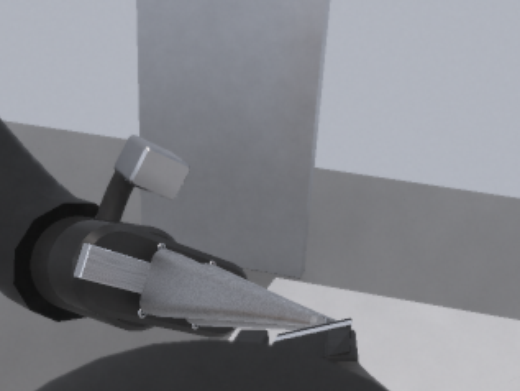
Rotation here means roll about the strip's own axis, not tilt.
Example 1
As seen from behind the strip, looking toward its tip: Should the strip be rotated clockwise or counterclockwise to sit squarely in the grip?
Clockwise
